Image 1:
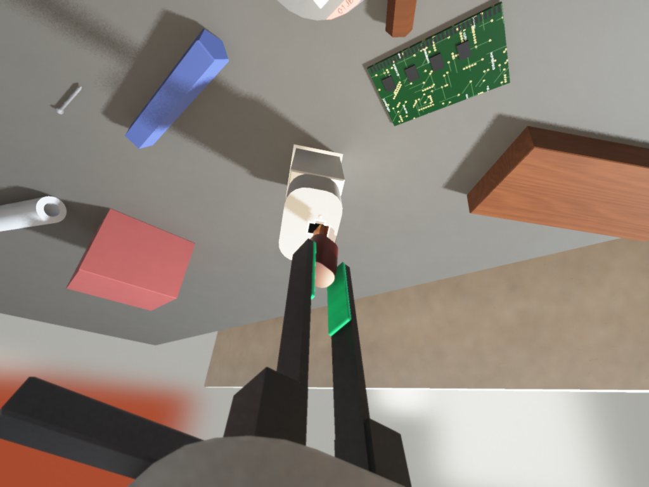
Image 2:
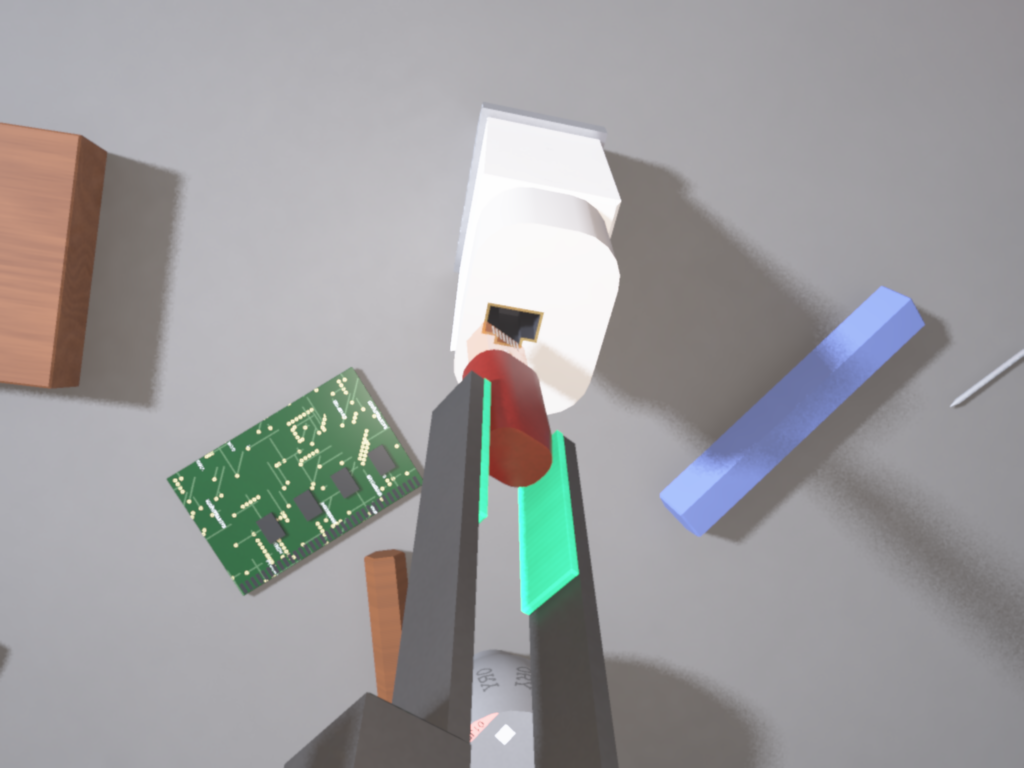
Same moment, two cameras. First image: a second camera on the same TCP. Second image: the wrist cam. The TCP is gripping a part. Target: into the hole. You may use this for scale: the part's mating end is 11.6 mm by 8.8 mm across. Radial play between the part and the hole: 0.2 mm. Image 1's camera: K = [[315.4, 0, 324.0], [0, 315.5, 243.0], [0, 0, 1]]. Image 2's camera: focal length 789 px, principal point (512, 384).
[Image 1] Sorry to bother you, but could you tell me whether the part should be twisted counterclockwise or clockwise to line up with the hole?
Counterclockwise
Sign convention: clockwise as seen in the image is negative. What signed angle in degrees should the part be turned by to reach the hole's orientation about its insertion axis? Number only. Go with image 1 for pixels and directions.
28.8
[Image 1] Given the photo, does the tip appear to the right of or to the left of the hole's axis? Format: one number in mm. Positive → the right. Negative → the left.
4
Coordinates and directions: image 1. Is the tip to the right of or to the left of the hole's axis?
Right
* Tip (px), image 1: (325, 233)
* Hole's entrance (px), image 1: (318, 229)
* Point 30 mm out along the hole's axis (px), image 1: (318, 256)
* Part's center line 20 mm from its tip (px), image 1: (322, 251)
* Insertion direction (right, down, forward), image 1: [-0.01, -0.50, 0.87]
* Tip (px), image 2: (495, 343)
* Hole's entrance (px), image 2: (512, 322)
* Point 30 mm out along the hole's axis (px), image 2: (513, 393)
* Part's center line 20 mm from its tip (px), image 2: (502, 393)
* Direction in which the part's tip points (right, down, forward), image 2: [-0.10, -0.55, 0.83]
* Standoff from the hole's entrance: 8 mm
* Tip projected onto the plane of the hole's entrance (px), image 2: (495, 327)
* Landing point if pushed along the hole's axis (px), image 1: (324, 227)
